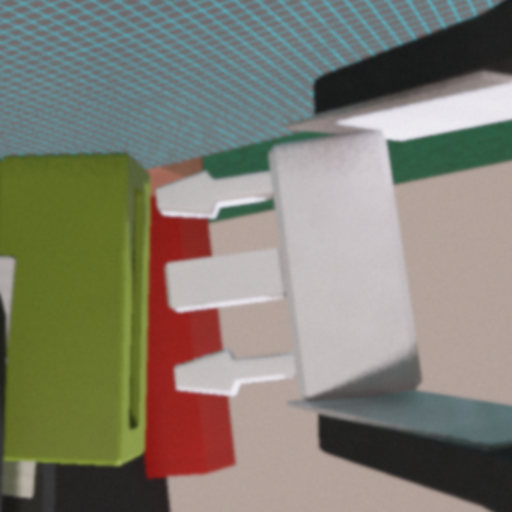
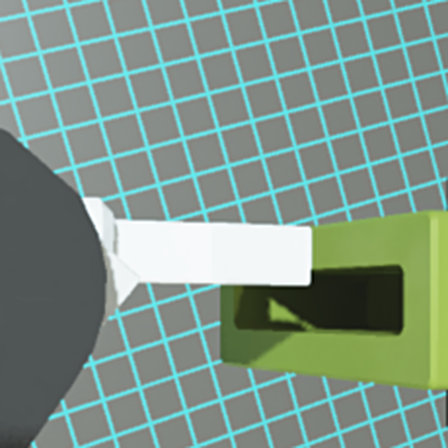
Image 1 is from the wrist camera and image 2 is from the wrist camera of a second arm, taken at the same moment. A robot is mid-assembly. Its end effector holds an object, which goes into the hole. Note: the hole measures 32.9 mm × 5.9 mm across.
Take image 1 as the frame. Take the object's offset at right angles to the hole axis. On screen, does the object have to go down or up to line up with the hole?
Down
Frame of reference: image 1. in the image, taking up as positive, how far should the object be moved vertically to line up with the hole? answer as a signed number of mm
-2.8 mm
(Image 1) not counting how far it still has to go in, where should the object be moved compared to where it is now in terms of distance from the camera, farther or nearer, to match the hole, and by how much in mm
nearer, 4.3 mm
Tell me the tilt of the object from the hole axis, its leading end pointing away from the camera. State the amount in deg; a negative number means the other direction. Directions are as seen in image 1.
-1
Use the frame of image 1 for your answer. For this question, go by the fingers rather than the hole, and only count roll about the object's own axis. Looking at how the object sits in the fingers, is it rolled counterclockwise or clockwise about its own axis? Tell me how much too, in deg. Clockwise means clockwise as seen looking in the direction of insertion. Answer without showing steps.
Clockwise, 8°
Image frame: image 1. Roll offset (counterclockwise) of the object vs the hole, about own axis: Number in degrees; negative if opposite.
-3
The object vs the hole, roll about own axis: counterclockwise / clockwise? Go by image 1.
Clockwise
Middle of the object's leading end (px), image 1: (169, 288)
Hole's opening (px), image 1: (136, 307)
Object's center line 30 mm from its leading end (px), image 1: (383, 259)
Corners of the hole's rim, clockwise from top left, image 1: (134, 185), (144, 193), (139, 427), (128, 431)
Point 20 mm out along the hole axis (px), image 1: (282, 309)
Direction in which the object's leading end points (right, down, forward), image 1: [-0.98, 0.13, 0.15]
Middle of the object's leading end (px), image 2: (257, 255)
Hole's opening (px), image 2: (306, 300)
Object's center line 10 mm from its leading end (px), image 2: (151, 253)
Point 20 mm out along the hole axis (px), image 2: (95, 298)
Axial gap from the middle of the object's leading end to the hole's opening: 3.7 mm
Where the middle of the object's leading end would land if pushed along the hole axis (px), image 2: (292, 257)
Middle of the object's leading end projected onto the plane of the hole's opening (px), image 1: (144, 287)
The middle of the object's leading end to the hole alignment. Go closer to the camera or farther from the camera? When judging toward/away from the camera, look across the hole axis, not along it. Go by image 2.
Closer
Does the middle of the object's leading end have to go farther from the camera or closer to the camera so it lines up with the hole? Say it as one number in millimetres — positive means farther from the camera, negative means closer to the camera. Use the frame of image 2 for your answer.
-3.2
